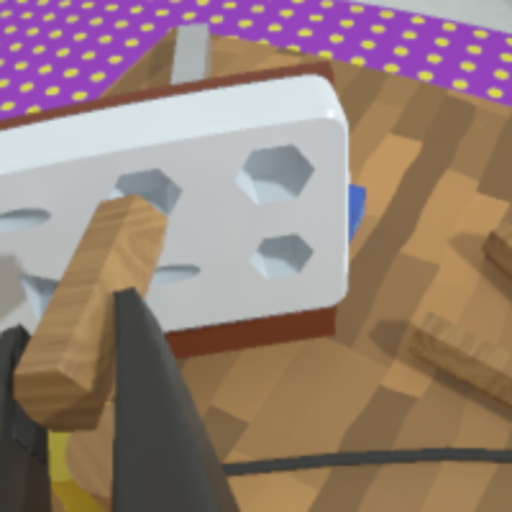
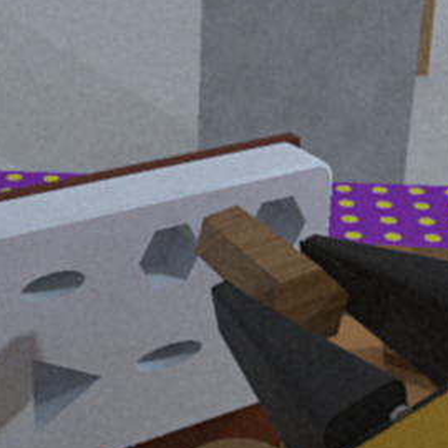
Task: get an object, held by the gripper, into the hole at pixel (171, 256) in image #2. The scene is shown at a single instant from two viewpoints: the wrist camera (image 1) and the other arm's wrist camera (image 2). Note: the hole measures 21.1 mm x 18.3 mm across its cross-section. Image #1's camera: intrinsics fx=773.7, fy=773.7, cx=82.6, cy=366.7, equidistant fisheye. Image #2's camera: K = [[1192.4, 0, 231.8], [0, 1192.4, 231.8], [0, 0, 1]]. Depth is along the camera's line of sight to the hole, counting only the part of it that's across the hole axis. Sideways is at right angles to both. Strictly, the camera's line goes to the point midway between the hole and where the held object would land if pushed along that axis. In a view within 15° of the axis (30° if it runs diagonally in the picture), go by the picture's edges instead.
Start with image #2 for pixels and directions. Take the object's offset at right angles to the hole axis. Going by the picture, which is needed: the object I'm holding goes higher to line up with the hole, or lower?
lower
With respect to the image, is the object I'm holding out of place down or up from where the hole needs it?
up
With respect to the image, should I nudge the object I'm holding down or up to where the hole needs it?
down
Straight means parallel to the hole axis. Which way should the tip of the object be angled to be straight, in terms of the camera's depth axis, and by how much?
Toward the camera, 18°
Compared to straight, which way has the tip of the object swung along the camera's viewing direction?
Away from the camera
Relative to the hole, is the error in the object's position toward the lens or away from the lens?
Toward the lens
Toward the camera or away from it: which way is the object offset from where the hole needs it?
Toward
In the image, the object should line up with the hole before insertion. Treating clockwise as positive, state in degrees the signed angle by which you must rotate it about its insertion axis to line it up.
+13°
